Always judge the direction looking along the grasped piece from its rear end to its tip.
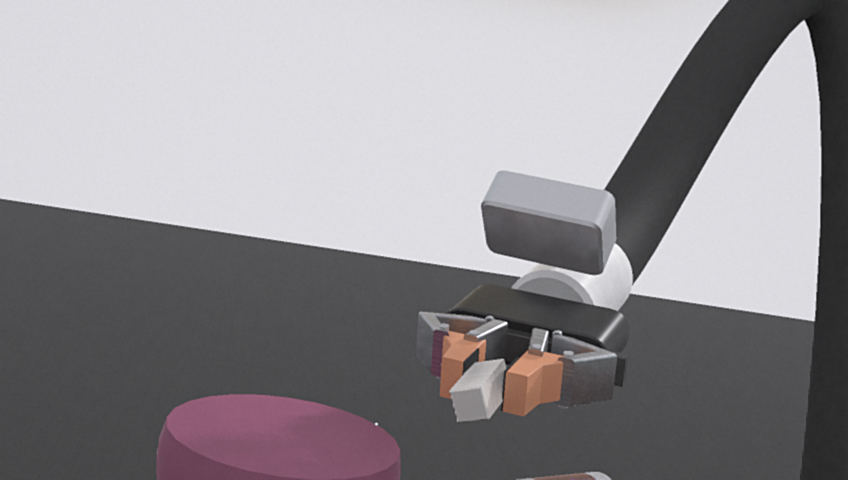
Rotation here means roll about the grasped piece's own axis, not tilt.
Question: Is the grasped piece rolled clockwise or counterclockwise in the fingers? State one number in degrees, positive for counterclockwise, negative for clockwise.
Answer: -19
